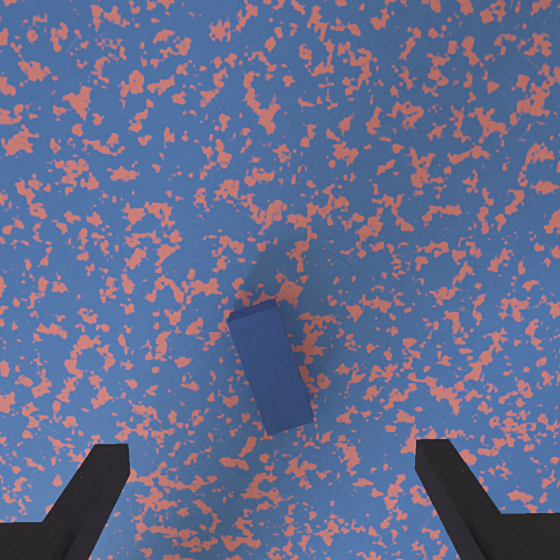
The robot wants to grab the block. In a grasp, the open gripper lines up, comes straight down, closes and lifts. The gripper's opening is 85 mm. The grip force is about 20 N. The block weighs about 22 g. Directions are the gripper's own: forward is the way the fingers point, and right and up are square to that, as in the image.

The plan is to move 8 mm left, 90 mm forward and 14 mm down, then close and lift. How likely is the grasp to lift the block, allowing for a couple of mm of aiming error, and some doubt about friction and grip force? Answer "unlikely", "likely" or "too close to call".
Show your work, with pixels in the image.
Open fingertips: (170, 380) and (343, 378)
Their height above the table: 9 mm
Way in: clear.
The fingers overlap it by 9 mm from their tips.
Width at the pads: 25 mm
Once gripped, the pads press on it about 10° from head-on.
Weight: about 22 g
Center of mass: (271, 366), 7 mm horizontally from the middle of where it's gripped
The pads can hold that.
Answer: likely

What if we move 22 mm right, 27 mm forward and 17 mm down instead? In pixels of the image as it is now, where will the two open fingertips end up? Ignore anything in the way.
(217, 456) and (451, 453)

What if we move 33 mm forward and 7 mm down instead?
(157, 425) and (387, 421)
